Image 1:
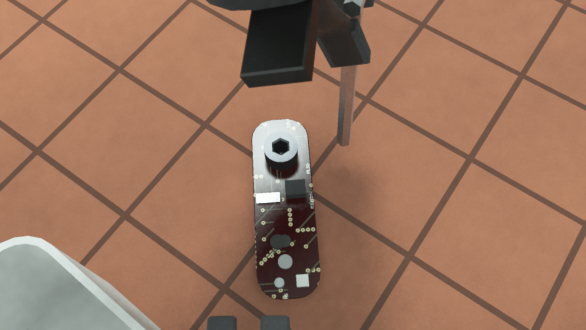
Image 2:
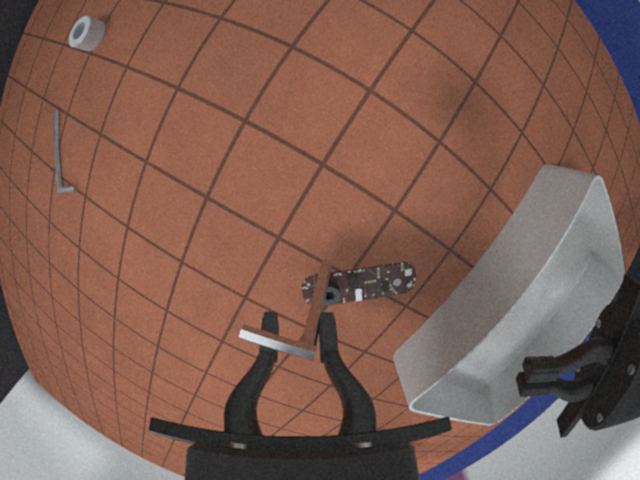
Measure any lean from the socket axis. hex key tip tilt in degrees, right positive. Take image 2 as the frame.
8

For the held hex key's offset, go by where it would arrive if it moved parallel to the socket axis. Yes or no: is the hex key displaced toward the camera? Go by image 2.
Yes

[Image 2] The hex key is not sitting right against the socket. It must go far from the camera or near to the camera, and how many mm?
Far from the camera, by 27.8 mm.

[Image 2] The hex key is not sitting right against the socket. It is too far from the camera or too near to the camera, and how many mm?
Too near to the camera, by 27.8 mm.

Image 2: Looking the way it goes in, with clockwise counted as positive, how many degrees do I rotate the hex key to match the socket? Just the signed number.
-22
